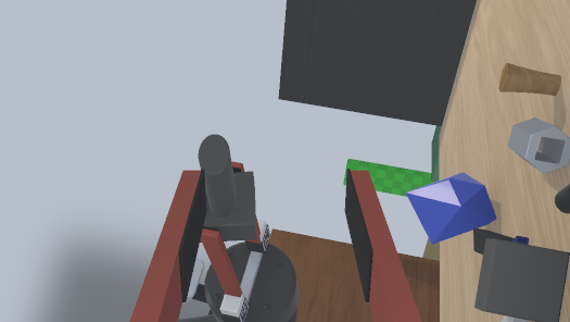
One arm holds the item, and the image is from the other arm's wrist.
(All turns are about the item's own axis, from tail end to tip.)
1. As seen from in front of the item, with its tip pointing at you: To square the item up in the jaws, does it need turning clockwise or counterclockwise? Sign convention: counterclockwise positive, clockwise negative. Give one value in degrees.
-18
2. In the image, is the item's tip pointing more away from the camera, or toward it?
toward
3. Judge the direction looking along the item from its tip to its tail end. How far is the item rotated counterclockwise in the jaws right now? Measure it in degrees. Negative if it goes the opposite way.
18
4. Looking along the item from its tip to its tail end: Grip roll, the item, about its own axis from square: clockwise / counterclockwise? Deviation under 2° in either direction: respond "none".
counterclockwise
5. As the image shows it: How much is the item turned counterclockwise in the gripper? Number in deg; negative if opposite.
18
